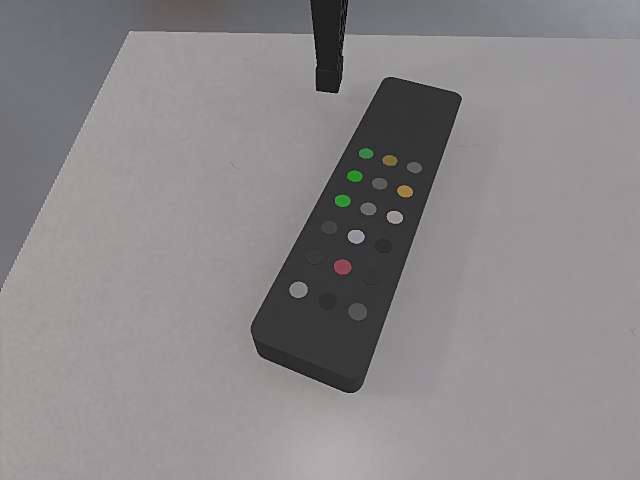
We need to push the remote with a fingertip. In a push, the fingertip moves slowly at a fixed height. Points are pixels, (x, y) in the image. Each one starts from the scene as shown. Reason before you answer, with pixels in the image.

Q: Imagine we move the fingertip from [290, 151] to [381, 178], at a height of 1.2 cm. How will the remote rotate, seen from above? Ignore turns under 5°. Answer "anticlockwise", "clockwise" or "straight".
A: Center of mass: [374, 202]
Looking along the push, its line passes 1.3 cm left of the center of mass.
Pushing on the left turns it clockwise.
Answer: clockwise

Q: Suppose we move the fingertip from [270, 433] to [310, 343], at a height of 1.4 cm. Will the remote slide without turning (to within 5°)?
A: Center of mass: [374, 202]
The line of the push goes through the center of mass.
That leaves almost no lever to turn it.
Answer: Yes

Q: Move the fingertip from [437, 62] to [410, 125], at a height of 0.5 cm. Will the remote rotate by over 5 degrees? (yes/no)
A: Center of mass: [374, 202]
The line of the push goes through the center of mass.
That leaves almost no lever to turn it.
Answer: no

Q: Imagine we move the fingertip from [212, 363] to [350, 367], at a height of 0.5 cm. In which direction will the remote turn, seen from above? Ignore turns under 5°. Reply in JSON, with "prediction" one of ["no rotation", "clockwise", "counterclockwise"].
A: Center of mass: [374, 202]
Looking along the push, its line passes 7.7 cm right of the center of mass.
Pushing on the right turns it counterclockwise.
Answer: {"prediction": "counterclockwise"}

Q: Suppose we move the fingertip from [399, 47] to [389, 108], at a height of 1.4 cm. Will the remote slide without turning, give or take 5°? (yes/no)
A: Center of mass: [374, 202]
The line of the push goes through the center of mass.
That leaves almost no lever to turn it.
Answer: yes

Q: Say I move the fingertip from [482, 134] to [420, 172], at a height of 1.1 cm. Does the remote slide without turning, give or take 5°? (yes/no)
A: Center of mass: [374, 202]
The line of the push goes through the center of mass.
The fingertip meets that side 59° from head-on, so it slides along it, and the force ends up right of the center of mass.
That turns it counterclockwise.
Answer: no

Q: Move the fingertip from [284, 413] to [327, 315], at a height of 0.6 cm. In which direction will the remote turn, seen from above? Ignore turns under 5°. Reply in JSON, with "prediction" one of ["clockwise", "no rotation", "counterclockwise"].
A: Center of mass: [374, 202]
The line of the push goes through the center of mass.
That leaves almost no lever to turn it.
Answer: {"prediction": "no rotation"}
